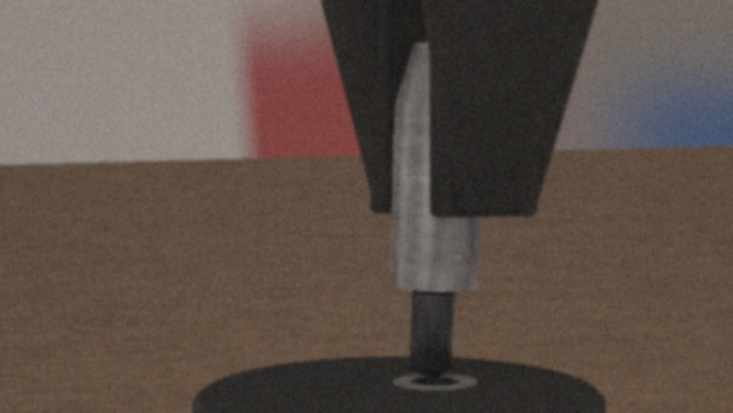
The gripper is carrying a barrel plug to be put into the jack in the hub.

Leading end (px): x=430, y=373
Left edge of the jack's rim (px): x=410, y=381
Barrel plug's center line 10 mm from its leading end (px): x=433, y=293
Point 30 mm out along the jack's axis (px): x=435, y=127
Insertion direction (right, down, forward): [0.00, 0.98, 0.18]
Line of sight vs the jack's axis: 79°
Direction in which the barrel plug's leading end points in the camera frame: [-0.03, 0.98, 0.20]
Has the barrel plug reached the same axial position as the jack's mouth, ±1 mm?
Yes
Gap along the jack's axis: 0 mm
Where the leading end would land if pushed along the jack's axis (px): x=430, y=374
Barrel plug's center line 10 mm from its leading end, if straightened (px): x=431, y=293
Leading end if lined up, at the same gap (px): x=435, y=379
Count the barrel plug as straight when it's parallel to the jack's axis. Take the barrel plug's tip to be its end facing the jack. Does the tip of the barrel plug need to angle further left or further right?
Further right
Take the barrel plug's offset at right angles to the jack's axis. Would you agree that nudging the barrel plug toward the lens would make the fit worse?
No
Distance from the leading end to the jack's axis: 4 mm
